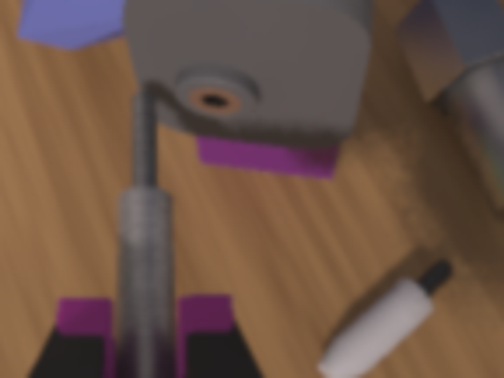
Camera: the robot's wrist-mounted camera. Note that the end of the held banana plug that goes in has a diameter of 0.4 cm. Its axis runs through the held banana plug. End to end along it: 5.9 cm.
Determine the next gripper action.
Swing the held banana plug's back end 13 degrees left and 8 degrees to the far side, pivoting on its tip. Shift the held banana plug 11.0 mm right and 2.3 mm to the near side. Then guide it straight in.

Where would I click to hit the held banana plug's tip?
(143, 95)

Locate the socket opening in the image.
(214, 100)

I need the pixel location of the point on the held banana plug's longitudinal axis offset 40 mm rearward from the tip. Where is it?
(145, 343)

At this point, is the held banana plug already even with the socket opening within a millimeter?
yes

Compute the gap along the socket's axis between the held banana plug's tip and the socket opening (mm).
0.5 mm

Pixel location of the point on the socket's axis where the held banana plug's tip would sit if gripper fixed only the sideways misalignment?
(214, 103)

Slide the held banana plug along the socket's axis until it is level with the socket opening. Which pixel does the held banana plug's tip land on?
(143, 92)
